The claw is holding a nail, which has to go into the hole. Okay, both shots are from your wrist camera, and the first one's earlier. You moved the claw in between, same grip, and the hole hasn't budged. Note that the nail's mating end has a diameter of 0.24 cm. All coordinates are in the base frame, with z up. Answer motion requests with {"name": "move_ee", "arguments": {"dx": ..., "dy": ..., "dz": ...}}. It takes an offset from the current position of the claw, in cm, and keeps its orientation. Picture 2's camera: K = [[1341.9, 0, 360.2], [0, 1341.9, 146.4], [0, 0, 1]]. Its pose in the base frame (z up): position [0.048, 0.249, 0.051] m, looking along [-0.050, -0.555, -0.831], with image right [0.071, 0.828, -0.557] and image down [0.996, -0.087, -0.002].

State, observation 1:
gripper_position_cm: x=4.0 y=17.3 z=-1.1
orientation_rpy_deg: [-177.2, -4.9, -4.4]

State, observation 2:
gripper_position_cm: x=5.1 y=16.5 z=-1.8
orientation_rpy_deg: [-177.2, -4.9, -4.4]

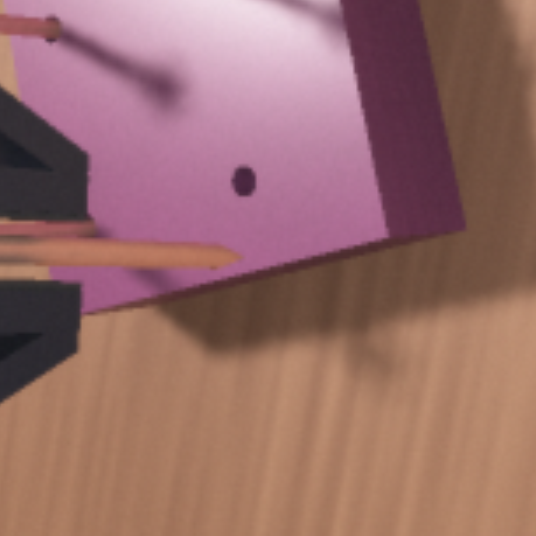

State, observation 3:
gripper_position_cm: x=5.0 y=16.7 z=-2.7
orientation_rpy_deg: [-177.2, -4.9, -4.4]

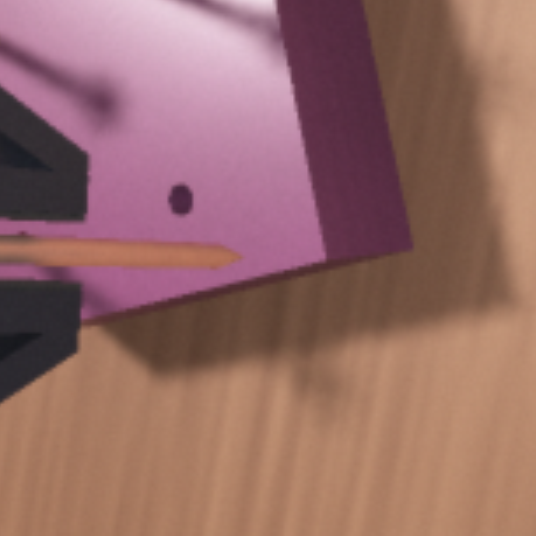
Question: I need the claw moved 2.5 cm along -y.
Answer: {"name": "move_ee", "arguments": {"dx": 0.0, "dy": -2.5, "dz": 0.0}}
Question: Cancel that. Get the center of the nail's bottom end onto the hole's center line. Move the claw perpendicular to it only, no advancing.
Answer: {"name": "move_ee", "arguments": {"dx": -0.6, "dy": -1.7, "dz": 0.0}}
